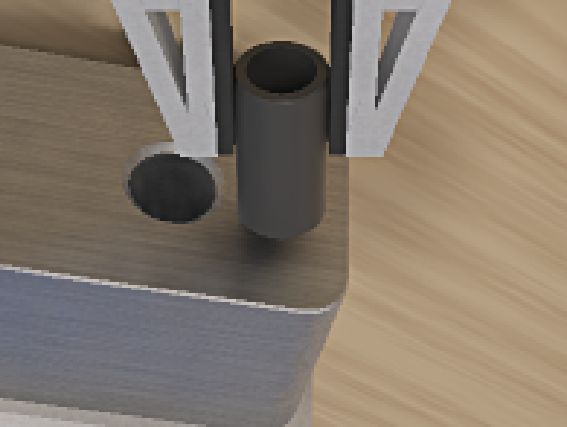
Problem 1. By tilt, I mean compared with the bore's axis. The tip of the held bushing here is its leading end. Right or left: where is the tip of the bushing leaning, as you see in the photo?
right

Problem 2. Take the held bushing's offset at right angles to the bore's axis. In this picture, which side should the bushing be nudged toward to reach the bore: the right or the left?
It should be nudged toward the left.

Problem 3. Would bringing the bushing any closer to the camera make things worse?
Yes

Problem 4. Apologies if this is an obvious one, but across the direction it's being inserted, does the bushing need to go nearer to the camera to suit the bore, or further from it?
further

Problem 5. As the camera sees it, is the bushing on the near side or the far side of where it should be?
the near side
